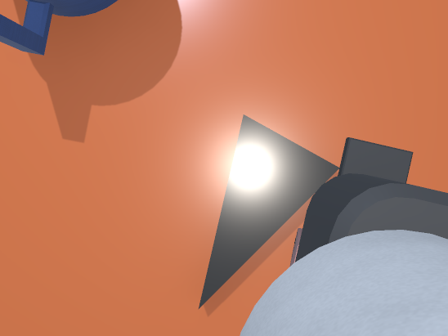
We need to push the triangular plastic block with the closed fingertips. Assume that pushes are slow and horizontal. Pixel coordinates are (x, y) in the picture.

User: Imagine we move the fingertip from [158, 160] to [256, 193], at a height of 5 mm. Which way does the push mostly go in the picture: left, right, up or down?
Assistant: right

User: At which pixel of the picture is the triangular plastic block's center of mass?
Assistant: [260, 195]

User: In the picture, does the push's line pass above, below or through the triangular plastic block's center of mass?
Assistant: Through it

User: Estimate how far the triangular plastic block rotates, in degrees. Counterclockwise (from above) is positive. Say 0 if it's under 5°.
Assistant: 0
